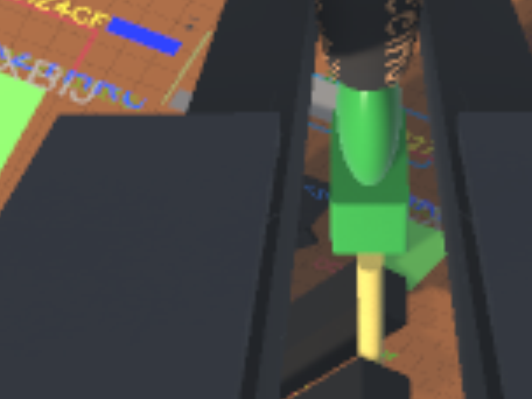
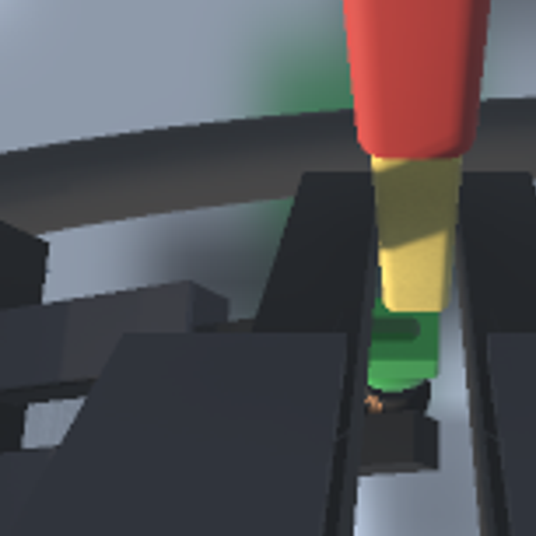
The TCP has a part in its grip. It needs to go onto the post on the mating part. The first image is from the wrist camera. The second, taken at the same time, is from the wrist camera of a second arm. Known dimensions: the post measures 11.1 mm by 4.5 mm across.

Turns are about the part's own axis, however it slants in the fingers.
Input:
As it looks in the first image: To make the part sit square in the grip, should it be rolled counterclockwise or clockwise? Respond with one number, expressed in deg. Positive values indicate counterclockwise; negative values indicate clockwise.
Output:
0.0

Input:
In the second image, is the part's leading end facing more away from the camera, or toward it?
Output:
Toward

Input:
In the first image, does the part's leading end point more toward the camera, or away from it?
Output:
Away
